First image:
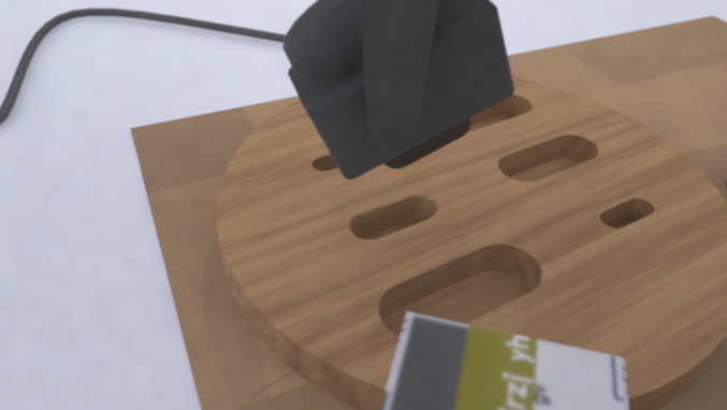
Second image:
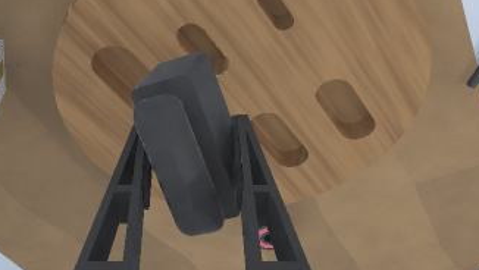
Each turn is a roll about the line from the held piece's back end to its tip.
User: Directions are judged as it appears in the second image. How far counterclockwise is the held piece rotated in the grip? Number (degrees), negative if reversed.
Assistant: 21
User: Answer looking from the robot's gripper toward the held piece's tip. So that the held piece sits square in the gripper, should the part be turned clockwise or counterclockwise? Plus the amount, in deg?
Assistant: 21° clockwise
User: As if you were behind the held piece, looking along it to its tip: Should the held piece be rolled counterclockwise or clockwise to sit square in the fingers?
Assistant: clockwise
